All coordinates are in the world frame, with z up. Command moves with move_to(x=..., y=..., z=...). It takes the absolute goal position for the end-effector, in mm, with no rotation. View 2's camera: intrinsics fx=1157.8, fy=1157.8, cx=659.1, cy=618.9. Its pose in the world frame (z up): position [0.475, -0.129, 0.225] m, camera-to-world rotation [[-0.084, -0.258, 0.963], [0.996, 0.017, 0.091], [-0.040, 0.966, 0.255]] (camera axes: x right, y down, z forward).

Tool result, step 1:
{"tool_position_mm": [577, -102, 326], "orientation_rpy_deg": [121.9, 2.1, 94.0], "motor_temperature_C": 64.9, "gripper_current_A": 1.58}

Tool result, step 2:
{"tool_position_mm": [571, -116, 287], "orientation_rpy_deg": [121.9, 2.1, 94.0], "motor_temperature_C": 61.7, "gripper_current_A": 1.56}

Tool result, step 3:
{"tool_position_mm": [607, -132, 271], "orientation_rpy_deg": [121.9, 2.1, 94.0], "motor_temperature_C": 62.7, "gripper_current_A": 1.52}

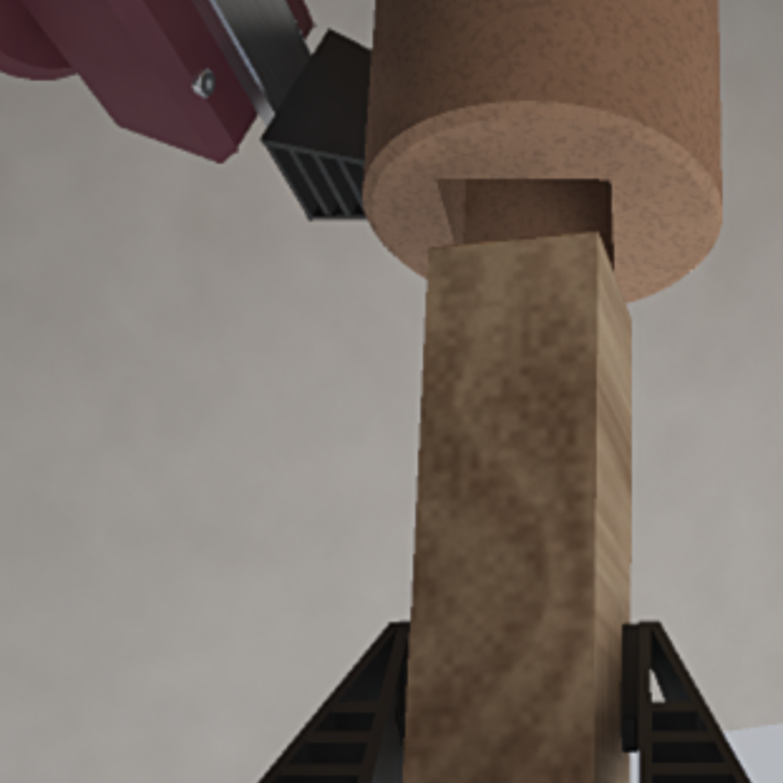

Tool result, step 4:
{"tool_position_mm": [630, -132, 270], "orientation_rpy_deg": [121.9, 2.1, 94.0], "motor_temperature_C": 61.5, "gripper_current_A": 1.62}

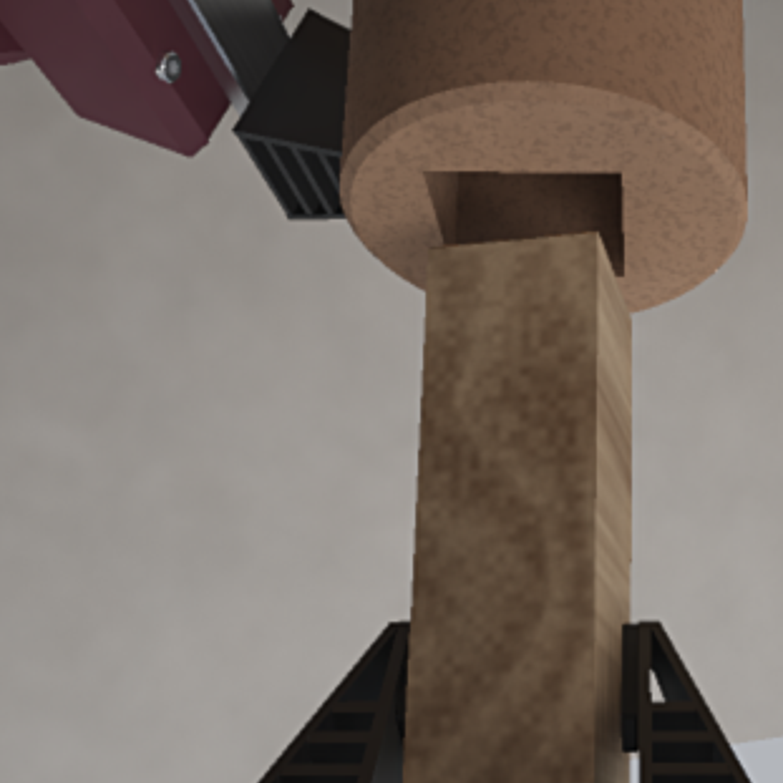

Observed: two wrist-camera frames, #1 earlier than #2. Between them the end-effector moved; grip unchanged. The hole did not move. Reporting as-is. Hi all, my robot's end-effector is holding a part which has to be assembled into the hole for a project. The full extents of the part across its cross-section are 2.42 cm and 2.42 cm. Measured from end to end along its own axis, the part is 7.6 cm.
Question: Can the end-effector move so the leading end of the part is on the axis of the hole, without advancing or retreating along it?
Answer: move_to(x=625, y=-133, z=267)
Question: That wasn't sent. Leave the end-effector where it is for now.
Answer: move_to(x=630, y=-132, z=270)
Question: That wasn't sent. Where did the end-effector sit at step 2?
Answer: [571, -116, 287]
